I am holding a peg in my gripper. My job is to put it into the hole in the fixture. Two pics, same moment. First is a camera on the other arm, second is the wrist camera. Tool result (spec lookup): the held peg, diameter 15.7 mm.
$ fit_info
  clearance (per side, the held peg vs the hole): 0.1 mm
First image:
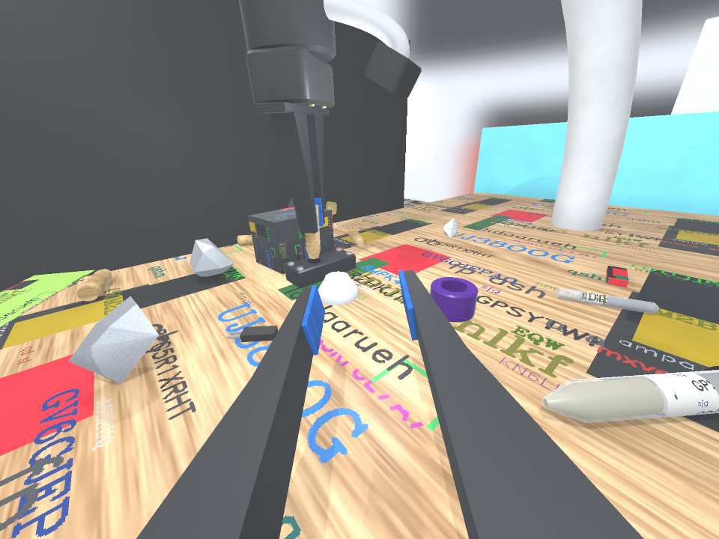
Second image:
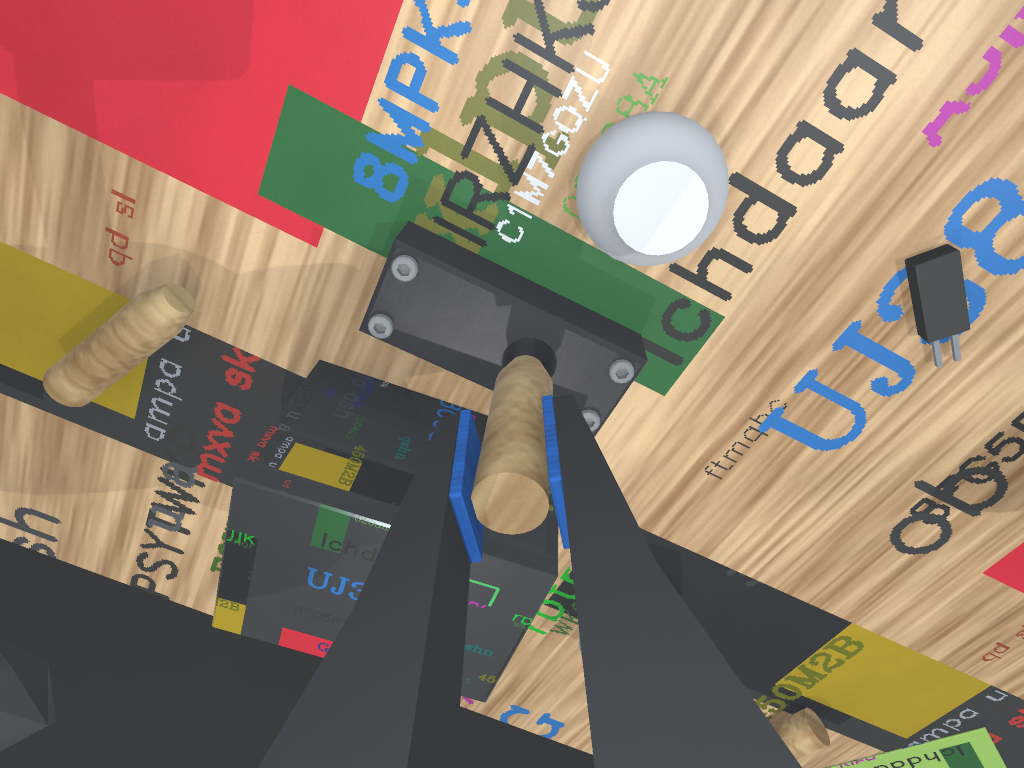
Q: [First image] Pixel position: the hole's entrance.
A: (314, 260)

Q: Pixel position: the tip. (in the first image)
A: (313, 257)

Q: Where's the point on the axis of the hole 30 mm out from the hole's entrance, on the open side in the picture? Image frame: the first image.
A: (312, 235)

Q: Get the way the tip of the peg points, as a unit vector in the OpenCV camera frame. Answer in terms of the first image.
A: [-0.01, 0.92, 0.40]

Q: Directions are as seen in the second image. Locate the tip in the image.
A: (525, 371)

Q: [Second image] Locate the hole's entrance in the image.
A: (529, 362)

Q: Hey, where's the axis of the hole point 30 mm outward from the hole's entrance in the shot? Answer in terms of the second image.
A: (523, 420)

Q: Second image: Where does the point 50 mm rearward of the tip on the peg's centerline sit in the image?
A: (512, 480)

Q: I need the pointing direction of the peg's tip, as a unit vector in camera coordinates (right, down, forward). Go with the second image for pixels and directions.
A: [0.08, -0.48, 0.88]

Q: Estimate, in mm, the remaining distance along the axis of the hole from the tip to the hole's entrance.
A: 3.9 mm

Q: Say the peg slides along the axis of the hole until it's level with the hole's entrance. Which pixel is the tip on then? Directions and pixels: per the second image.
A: (526, 365)

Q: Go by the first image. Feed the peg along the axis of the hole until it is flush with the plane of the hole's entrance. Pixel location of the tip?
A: (314, 260)

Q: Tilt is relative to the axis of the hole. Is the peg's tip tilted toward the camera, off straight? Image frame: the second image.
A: No.

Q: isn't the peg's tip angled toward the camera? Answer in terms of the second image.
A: no

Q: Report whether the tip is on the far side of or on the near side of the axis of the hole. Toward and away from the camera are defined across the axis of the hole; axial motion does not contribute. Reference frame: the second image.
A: Far side
